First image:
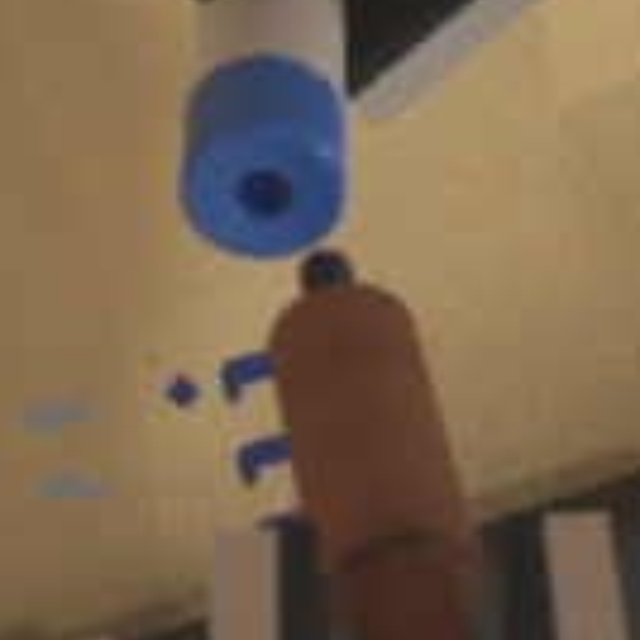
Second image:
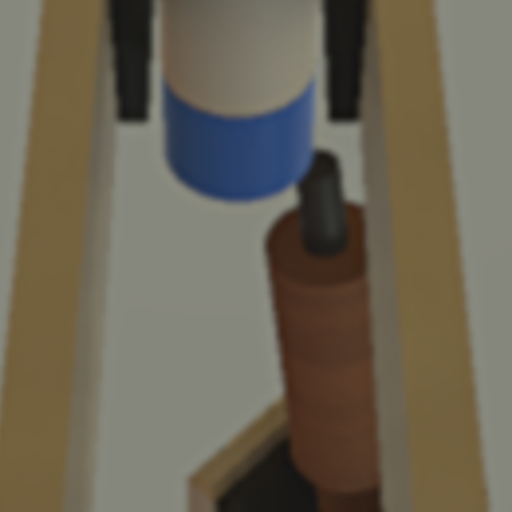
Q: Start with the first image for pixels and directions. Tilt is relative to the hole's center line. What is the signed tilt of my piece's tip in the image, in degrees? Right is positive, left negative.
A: -8°
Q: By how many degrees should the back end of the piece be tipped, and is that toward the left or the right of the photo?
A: 8°, toward the left.
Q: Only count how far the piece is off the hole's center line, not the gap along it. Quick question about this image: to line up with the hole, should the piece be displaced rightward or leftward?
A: It should be displaced leftward.
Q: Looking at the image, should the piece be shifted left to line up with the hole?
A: Yes
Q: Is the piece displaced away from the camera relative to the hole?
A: Yes
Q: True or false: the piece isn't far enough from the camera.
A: False
